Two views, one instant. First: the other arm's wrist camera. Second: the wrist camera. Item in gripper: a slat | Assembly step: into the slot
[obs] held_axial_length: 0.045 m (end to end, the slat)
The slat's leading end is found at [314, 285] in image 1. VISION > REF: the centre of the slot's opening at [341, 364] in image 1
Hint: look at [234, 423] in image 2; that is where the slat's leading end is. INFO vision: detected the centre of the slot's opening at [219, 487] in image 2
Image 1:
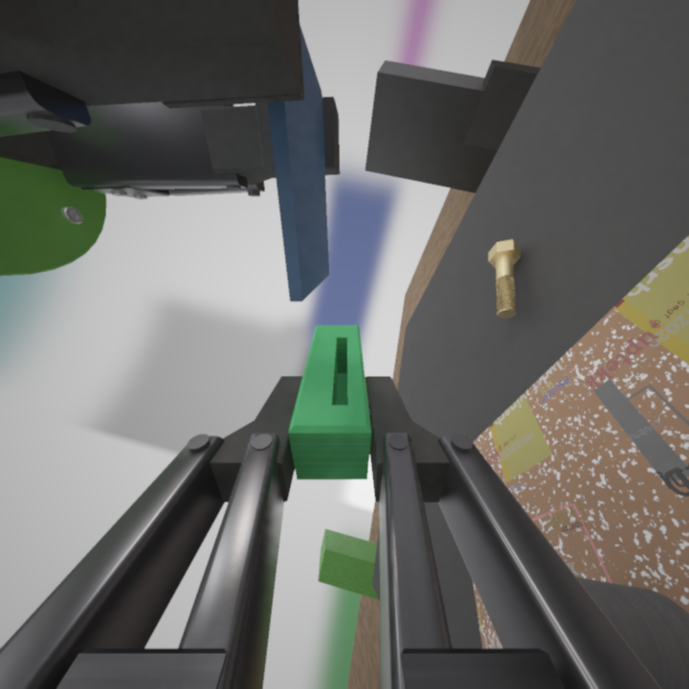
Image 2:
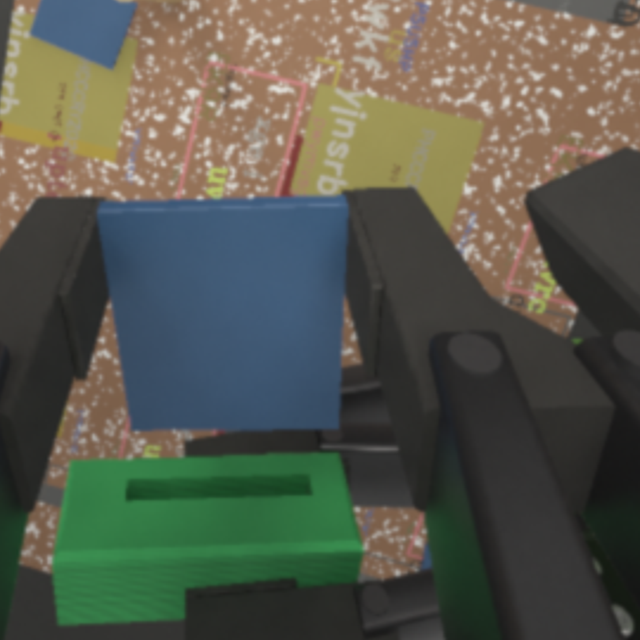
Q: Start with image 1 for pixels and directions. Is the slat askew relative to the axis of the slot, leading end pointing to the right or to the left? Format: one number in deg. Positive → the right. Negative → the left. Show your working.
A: Leading end at [314, 285]
30 mm back along its center line: [305, 141]
If it were straight, that would be at [304, 137]
The difference has a component of 0.6 px to the left
At about 4.88 px/mm, that's 0.6 / 4.88 = 0.1 mm
Its back end leans asin(0.1 / 30) = 0° that way
Final answer: 0
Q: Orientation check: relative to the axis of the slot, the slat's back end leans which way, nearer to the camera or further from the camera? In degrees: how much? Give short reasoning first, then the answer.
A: If it were straight, the slat would be seen about 74° from end-on
It's seen about 80° from end-on
Its back end leans 80 - 74 = 6° further from the camera, so its leading end points nearer to the camera
Final answer: further, 6°
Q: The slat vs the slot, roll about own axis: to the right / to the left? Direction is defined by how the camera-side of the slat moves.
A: left
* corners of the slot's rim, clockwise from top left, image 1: [336, 337], [347, 337], [348, 405], [331, 405]
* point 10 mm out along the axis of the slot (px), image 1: [340, 336]
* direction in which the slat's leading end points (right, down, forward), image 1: [0.01, 0.91, 0.42]
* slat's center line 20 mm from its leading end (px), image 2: [229, 335]
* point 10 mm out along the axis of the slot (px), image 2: [221, 452]
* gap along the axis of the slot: 26.1 mm
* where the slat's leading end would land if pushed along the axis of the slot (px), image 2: [227, 522]
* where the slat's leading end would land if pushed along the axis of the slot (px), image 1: [320, 365]
